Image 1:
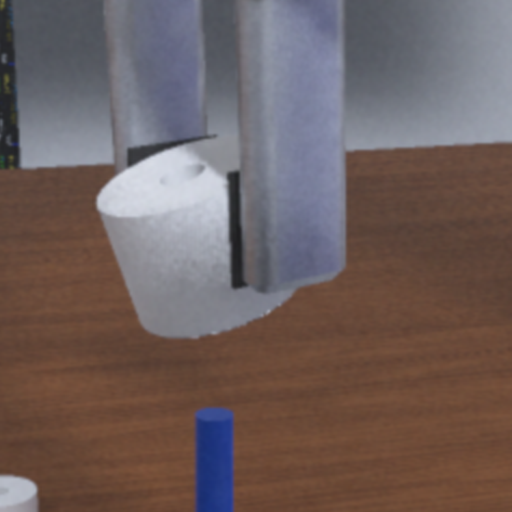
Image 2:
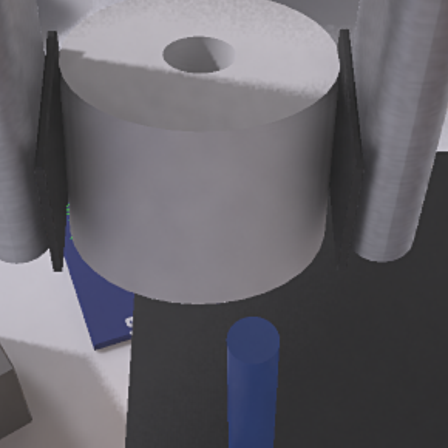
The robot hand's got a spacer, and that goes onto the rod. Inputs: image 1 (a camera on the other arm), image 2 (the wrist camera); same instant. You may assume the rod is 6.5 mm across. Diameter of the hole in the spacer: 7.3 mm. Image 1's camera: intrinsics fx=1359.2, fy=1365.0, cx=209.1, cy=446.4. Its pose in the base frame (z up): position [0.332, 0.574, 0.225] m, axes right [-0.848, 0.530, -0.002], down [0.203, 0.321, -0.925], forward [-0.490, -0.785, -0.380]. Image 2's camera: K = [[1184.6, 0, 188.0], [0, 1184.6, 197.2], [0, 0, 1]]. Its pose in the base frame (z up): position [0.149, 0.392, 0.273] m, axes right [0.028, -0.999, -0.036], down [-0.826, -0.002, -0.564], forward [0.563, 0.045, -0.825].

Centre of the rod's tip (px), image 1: (214, 414)
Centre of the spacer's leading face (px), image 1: (221, 293)
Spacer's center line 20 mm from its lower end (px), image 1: (183, 178)
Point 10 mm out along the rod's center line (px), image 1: (214, 358)
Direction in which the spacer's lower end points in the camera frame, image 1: [0.30, 0.82, 0.49]
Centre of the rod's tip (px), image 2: (253, 340)
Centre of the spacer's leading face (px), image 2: (197, 221)
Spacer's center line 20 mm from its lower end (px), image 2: (199, 60)
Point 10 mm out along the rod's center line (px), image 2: (253, 300)
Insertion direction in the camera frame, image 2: [0.04, 0.56, 0.83]
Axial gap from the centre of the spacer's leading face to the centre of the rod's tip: 23 mm
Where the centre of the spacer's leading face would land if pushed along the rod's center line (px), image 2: (202, 322)
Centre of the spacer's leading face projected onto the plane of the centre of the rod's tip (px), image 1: (221, 428)
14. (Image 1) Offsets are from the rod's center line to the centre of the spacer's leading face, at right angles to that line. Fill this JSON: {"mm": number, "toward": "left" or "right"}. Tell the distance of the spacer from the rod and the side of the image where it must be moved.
{"mm": 1, "toward": "left"}
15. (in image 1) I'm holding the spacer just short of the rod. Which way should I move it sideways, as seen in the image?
Left.
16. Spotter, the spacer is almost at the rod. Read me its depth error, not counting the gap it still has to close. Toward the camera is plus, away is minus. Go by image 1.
+7 mm
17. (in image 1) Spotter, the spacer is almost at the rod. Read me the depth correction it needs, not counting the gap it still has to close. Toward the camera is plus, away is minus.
-7 mm
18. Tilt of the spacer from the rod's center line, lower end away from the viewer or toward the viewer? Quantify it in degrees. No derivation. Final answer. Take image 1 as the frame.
Away, 9°
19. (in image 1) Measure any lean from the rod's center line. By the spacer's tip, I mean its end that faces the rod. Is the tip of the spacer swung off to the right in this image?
Yes.
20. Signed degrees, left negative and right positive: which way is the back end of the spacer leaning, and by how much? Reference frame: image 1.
-17°
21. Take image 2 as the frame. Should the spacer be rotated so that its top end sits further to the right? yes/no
no
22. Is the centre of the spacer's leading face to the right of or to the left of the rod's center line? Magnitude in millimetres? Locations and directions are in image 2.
Left, 6 mm
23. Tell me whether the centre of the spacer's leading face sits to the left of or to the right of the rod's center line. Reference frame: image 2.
Left
